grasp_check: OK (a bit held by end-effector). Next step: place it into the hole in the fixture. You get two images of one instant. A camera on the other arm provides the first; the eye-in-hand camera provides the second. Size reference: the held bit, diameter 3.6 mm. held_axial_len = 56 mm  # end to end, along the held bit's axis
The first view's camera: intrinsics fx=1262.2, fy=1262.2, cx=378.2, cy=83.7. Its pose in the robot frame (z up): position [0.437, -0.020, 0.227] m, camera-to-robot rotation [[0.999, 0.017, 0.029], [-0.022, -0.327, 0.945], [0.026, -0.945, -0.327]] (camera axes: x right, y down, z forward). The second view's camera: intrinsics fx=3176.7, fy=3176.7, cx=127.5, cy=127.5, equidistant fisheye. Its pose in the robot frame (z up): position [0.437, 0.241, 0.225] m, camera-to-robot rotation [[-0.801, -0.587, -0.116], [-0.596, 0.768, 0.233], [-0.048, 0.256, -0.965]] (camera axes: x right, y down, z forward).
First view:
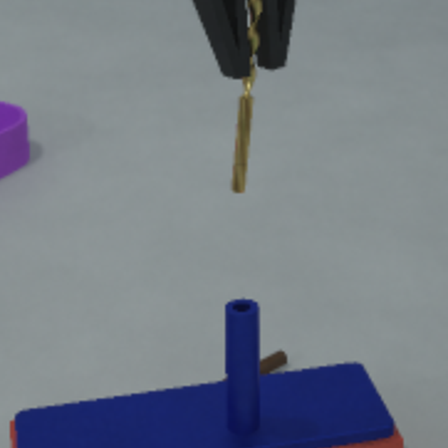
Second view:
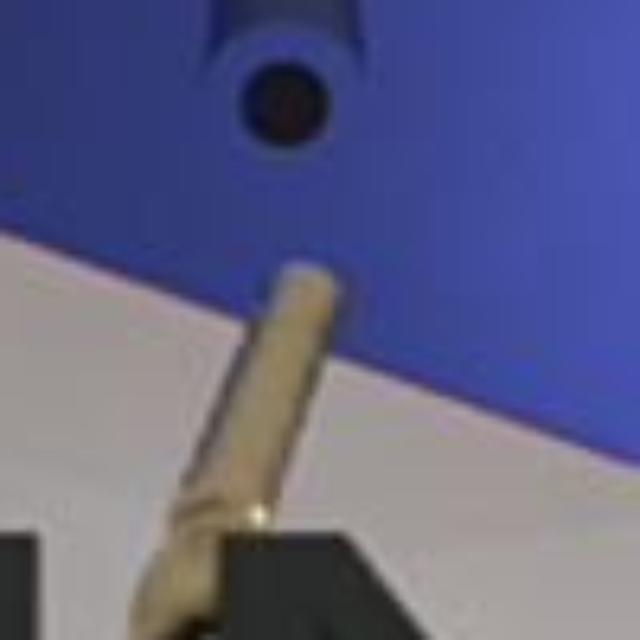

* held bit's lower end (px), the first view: (238, 191)
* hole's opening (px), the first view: (242, 307)
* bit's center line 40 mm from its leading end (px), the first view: (252, 37)
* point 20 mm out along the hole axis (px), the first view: (241, 238)
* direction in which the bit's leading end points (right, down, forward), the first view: [-0.11, 0.97, 0.23]
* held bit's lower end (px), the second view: (302, 300)
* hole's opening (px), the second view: (284, 104)
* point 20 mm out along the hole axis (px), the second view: (284, 211)
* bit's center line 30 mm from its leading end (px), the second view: (191, 589)
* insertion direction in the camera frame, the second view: [0.05, -0.26, 0.97]
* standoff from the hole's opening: 33 mm
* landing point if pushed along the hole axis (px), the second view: (299, 105)
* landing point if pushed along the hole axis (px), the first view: (239, 307)
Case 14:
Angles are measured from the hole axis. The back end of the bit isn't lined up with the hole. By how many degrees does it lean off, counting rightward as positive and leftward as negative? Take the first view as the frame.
+6°
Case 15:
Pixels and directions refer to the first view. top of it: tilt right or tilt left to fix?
left
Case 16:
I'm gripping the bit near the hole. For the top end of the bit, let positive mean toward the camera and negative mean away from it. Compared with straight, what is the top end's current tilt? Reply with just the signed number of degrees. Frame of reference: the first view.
-5
